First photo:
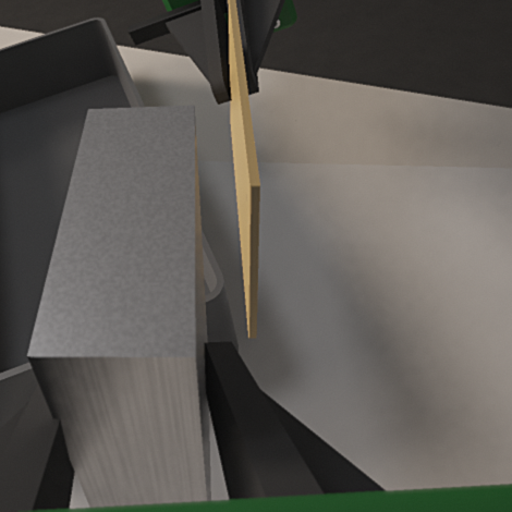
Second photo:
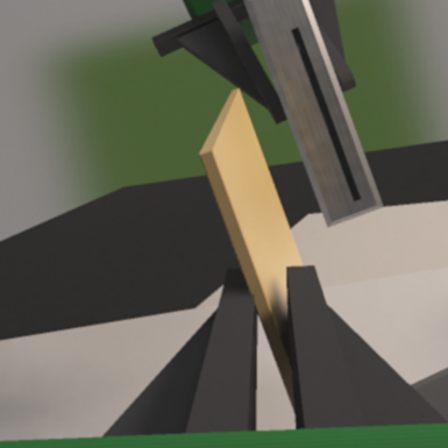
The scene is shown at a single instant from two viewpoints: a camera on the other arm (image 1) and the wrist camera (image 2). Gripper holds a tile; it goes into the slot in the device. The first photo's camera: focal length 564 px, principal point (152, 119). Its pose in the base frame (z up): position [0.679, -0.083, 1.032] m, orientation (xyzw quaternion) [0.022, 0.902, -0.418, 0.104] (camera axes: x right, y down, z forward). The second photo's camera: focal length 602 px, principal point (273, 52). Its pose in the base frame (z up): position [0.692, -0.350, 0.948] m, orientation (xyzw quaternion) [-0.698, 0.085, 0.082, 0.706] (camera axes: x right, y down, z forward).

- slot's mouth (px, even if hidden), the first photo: (150, 256)
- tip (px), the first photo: (253, 272)
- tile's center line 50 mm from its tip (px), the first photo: (240, 140)
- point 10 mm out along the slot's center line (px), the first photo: (153, 223)
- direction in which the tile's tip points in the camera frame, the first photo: [-0.06, 0.61, -0.79]
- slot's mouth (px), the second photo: (326, 114)
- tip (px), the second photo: (267, 176)
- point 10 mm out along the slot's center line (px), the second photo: (329, 119)
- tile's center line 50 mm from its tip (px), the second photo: (268, 230)
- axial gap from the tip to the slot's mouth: 3.8 mm
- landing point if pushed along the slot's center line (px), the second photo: (267, 173)
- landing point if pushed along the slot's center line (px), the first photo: (255, 285)

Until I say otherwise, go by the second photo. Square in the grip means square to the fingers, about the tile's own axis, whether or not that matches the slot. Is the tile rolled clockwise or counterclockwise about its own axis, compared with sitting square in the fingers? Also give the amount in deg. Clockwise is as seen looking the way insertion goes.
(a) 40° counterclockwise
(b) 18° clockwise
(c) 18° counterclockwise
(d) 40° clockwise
c

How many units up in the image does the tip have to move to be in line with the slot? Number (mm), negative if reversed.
18.6

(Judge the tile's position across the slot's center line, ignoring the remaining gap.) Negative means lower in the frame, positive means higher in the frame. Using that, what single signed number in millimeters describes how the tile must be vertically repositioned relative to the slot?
+18.6 mm
